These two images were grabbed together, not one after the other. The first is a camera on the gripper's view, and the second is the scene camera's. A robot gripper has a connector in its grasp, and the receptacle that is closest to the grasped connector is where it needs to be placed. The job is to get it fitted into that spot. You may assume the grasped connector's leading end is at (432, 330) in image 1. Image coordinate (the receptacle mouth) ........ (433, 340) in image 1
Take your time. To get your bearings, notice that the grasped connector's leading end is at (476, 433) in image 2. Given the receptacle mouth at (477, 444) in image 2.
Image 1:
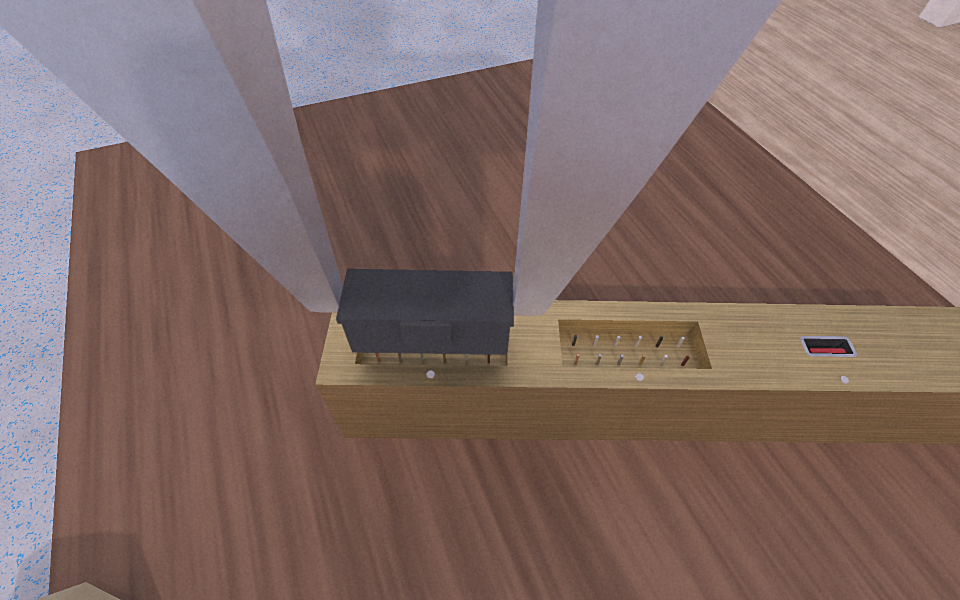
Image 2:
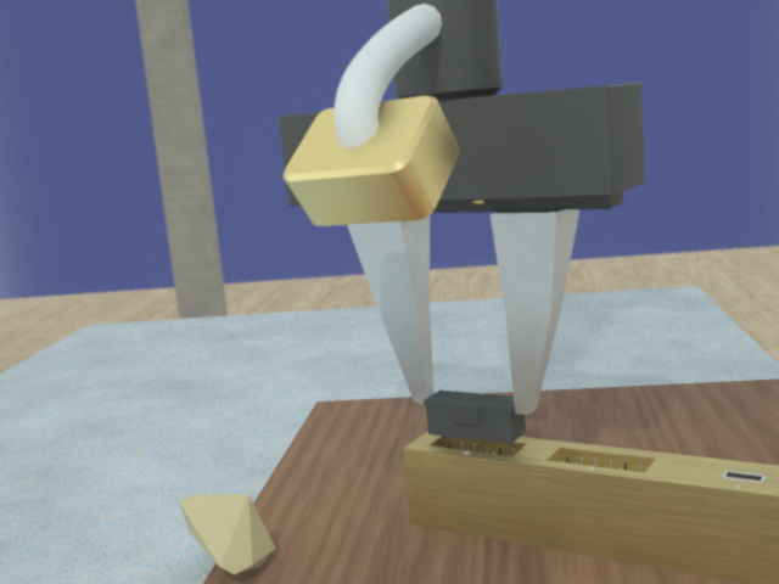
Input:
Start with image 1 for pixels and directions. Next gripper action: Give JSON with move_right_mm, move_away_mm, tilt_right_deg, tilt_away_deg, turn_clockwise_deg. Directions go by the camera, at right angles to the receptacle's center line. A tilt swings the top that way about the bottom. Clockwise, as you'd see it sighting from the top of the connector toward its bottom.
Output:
{"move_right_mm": 0.0, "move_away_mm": 0.0, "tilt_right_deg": 0, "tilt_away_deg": 0, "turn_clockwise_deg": 0}
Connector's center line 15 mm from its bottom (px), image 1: (427, 295)
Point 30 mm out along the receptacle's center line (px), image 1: (424, 268)
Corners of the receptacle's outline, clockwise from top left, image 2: (428, 445), (444, 433), (527, 443), (513, 456)
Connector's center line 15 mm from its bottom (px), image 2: (473, 399)
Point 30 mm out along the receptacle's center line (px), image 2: (472, 377)
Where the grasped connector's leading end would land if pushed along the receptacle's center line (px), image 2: (477, 444)
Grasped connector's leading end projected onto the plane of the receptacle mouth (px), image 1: (433, 340)
